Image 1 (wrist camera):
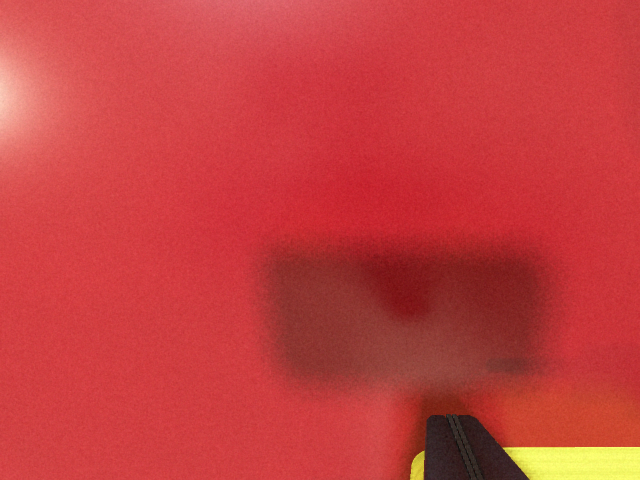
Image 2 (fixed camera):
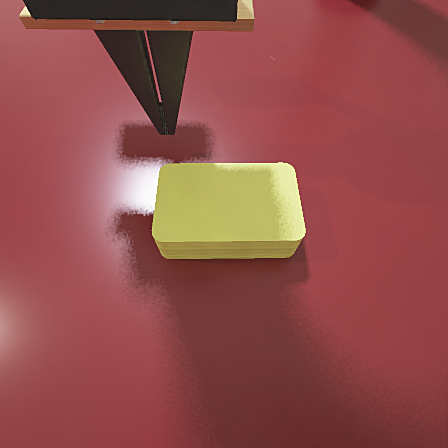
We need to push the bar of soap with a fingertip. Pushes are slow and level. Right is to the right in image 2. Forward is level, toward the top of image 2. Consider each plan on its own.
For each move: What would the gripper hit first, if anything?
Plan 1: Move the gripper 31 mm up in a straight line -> Nothing
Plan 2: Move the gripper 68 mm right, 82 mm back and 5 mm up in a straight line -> The bar of soap
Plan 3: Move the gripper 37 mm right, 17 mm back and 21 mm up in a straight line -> Nothing
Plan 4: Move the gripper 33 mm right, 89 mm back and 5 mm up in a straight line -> The bar of soap
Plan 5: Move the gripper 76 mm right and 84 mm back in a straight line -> The bar of soap
